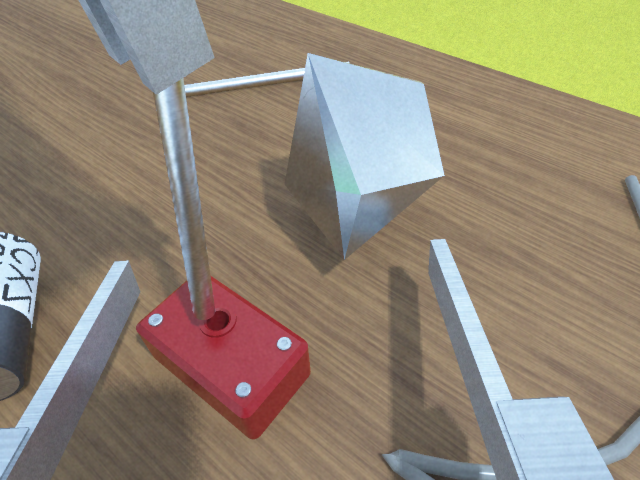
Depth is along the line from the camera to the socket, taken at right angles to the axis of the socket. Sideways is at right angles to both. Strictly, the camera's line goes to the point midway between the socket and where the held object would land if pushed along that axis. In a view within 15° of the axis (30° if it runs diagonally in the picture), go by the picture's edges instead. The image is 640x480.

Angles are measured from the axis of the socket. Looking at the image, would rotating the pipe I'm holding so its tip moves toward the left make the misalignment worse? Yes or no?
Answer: Yes
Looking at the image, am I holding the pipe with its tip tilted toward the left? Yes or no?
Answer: Yes
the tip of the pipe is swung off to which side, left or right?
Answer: left
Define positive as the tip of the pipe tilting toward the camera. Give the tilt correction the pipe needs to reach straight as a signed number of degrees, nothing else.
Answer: -7
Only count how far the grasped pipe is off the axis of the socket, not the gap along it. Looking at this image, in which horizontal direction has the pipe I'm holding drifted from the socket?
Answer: To the left.
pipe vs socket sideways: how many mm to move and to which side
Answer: 2.6 mm, right
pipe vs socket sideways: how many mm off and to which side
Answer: 2.6 mm, left
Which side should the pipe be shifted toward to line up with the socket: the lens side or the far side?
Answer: the far side
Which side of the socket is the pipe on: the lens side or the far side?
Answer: the lens side
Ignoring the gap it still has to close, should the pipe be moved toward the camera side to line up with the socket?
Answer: No
